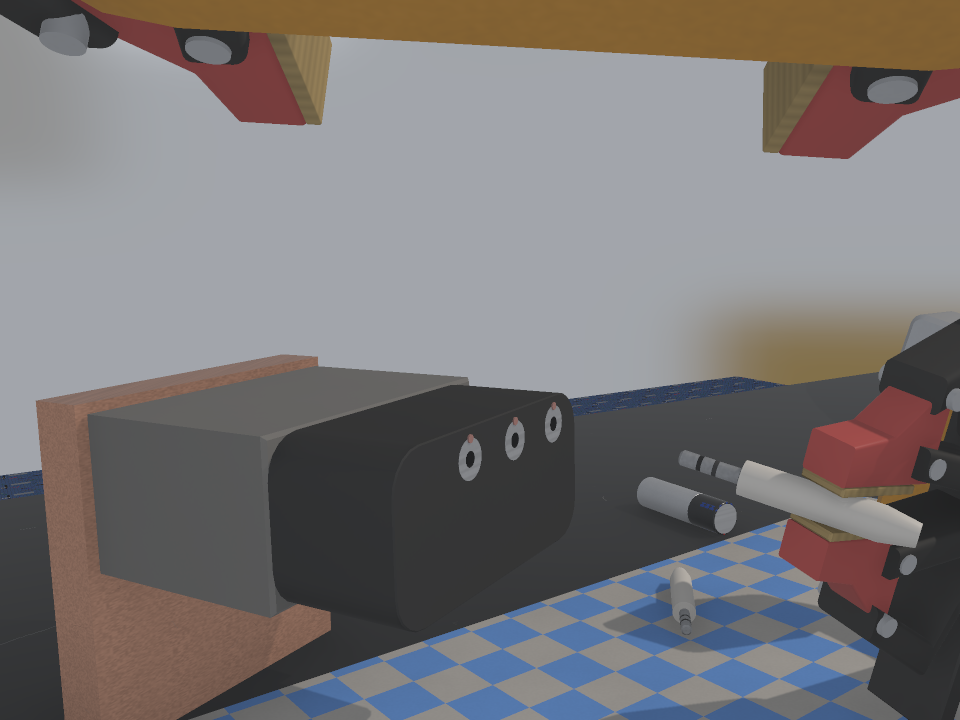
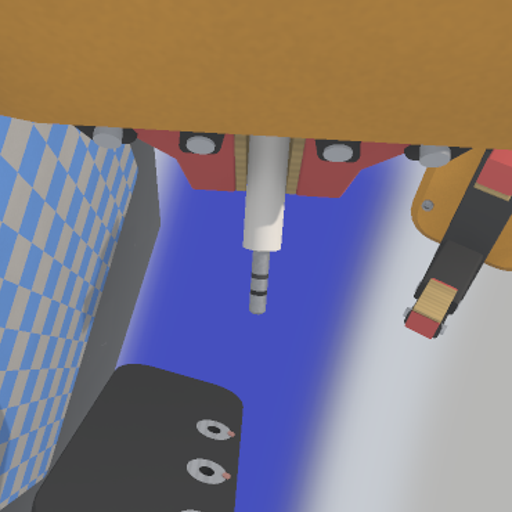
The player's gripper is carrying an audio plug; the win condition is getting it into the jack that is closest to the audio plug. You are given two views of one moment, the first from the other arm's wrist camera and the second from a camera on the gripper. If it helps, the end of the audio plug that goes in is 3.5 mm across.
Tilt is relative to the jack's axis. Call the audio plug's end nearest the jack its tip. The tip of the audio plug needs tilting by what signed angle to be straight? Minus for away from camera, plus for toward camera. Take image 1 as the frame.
-4°

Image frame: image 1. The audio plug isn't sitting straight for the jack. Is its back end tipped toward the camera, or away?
Away

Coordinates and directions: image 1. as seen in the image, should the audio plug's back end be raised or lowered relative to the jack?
it should be raised.

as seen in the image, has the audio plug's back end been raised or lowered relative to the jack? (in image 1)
it's been lowered.

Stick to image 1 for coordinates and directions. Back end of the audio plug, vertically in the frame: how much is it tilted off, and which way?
12°, down

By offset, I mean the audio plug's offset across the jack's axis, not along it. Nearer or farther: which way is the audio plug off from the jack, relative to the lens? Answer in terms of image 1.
Farther

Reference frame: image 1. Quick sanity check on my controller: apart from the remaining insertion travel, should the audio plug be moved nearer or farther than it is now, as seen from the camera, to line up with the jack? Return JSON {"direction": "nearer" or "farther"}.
{"direction": "nearer"}

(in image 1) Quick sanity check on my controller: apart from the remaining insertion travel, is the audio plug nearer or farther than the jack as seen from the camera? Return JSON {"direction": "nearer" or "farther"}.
{"direction": "farther"}
